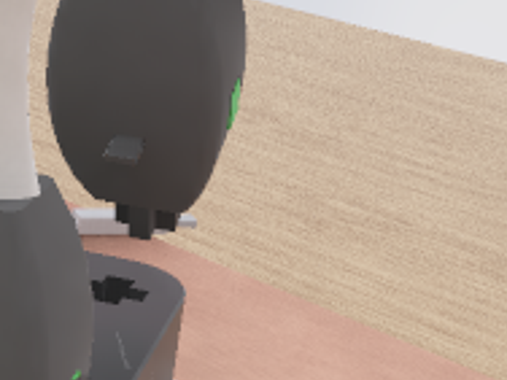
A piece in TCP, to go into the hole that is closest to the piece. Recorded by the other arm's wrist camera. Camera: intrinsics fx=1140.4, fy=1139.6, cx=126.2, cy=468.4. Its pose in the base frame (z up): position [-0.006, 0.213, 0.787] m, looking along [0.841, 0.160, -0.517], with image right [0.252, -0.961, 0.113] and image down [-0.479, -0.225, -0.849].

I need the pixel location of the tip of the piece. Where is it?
[147, 220]

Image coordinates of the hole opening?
[112, 289]

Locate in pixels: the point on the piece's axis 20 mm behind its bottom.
[147, 118]

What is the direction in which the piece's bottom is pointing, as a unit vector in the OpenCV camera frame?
[0.01, 0.63, 0.78]

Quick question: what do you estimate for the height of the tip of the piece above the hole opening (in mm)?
12.3 mm

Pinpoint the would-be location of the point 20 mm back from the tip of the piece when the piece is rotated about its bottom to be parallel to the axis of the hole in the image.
[163, 100]

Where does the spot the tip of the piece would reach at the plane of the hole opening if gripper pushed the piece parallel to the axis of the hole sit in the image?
[139, 288]

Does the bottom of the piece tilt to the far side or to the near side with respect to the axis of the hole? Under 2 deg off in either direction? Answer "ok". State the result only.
far side

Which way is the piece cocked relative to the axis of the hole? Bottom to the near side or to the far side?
far side

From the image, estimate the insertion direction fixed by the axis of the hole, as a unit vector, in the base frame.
[0.00, 0.00, -1.00]

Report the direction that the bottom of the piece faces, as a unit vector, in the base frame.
[0.36, -0.03, -0.93]

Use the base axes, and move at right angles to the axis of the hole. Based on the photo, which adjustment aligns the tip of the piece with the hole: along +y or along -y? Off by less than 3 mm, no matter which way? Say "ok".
+y

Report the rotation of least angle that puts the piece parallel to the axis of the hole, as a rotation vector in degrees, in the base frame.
[2, 21, 0]

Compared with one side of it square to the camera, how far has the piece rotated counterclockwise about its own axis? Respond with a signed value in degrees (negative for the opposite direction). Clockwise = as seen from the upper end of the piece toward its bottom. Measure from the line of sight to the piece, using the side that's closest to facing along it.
-15

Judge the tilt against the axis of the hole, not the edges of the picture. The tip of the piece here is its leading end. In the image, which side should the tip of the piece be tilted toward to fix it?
Left

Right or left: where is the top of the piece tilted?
left

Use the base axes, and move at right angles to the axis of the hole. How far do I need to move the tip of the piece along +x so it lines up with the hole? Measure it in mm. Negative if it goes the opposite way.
-3.1
